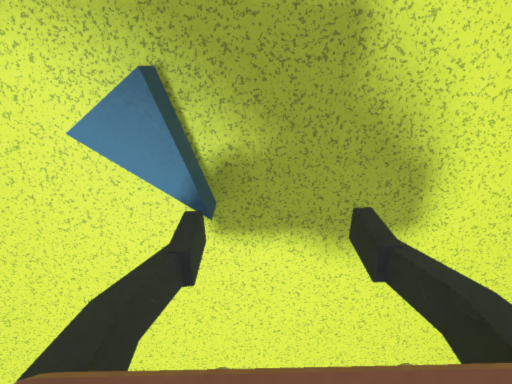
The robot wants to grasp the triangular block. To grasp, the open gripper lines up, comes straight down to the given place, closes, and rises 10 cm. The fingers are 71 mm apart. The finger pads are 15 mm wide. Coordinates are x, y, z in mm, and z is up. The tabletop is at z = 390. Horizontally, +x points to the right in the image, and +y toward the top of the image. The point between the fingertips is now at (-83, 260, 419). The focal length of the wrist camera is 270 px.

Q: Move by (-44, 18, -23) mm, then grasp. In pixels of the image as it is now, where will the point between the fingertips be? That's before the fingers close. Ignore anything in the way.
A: (193, 173)

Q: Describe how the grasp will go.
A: It's held firmly, and lifts cleanly.

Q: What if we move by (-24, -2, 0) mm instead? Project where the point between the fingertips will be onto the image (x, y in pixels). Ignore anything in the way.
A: (227, 228)

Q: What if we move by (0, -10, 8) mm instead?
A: (278, 252)
